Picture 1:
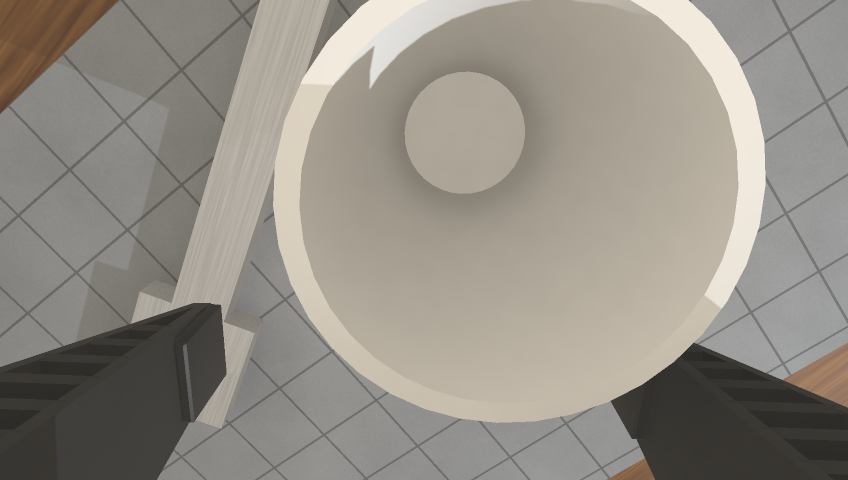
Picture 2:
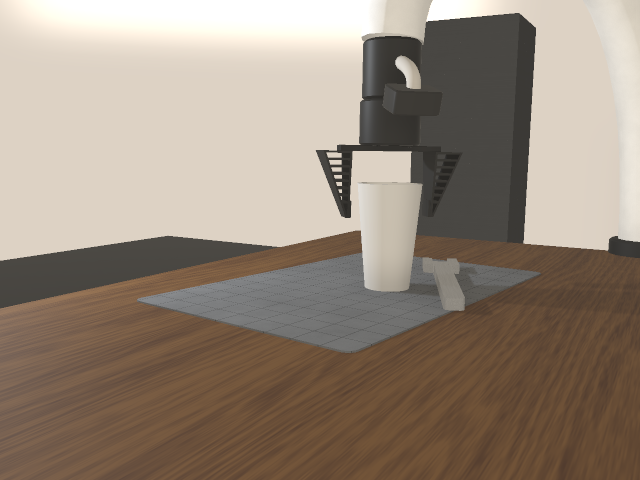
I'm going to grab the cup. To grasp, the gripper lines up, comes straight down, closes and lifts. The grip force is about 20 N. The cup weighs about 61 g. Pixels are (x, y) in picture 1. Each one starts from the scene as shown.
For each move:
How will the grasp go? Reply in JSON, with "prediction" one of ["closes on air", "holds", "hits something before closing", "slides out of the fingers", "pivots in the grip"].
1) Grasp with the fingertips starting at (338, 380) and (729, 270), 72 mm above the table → {"prediction": "slides out of the fingers"}
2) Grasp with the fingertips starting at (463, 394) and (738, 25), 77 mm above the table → {"prediction": "holds"}
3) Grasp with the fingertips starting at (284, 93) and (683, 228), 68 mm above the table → {"prediction": "holds"}
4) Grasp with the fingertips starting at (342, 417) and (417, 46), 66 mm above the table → {"prediction": "hits something before closing"}
